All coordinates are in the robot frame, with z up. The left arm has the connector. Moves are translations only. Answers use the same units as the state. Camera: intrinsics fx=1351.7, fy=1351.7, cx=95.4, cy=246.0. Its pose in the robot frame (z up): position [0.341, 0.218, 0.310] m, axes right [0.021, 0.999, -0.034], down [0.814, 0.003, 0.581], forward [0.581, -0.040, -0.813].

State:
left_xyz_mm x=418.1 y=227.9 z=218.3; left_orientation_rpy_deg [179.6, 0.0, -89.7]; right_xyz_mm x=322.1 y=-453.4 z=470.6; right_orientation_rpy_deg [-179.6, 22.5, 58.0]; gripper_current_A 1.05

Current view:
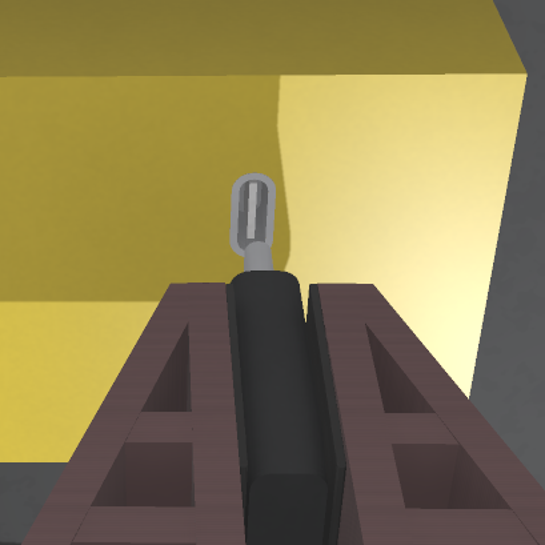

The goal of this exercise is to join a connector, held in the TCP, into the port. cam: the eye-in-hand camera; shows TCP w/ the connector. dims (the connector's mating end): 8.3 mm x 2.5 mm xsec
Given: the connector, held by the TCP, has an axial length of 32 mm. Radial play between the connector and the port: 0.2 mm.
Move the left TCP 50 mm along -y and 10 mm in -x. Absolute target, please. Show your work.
Now at x=418.1 y=227.9 z=218.3
Move by x=-10.0 y=-50.0 z=0.0
x: 418.1 - 10.0 = 408.1
y: 227.9 - 50.0 = 177.9
z: 218.3 + 0.0 = 218.3
So: x=408.1 y=177.9 z=218.3
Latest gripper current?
1.05 A
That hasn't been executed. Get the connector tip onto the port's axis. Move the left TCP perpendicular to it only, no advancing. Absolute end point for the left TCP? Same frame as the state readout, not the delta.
x=416.0 y=227.9 z=218.3
